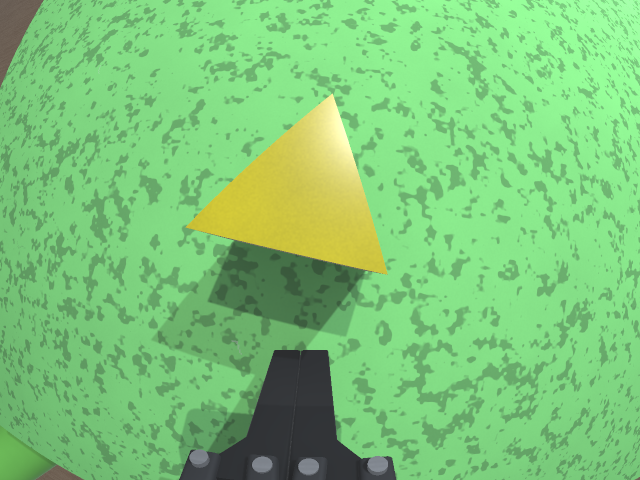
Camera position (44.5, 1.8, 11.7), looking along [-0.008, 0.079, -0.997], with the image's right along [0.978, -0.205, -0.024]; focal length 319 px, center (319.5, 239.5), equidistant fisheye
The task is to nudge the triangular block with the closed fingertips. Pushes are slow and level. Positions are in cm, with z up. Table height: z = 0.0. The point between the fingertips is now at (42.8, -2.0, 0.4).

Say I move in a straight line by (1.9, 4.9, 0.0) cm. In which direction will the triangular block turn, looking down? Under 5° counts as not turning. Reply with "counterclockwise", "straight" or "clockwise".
counterclockwise

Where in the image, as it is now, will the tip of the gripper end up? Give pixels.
(325, 230)

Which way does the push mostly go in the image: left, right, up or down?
up

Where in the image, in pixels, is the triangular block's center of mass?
(305, 209)

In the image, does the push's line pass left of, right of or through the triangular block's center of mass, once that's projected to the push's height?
Right of it
